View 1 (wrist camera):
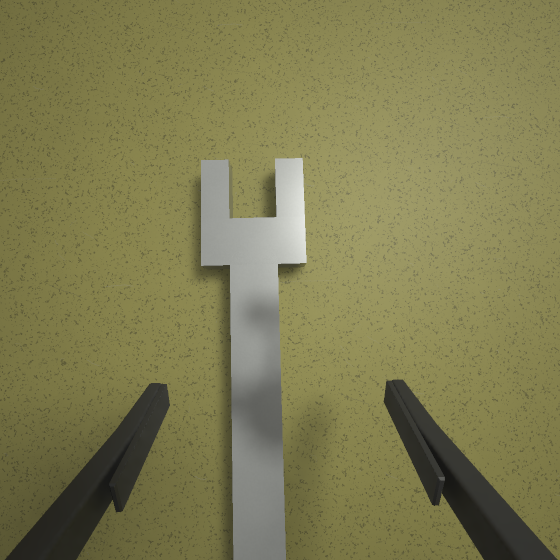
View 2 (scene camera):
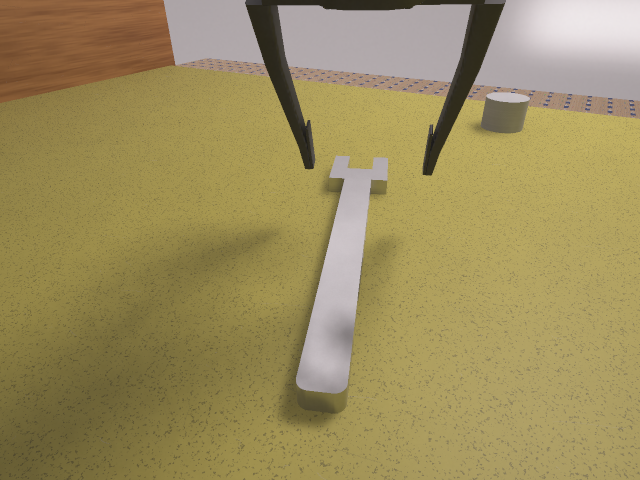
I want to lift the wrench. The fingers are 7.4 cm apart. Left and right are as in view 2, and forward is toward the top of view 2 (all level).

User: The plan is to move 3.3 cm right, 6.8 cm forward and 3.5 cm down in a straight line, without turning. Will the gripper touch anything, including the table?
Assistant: Yes
